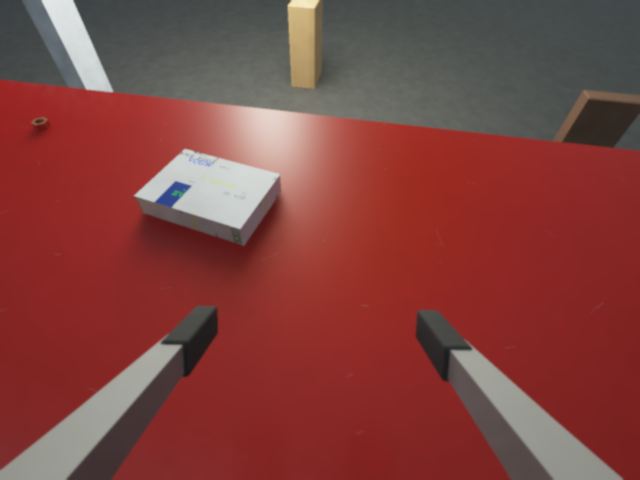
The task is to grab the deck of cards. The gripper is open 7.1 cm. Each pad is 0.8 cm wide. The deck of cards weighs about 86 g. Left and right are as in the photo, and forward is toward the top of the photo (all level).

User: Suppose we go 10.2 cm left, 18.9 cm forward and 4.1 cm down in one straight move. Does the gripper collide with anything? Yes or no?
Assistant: No
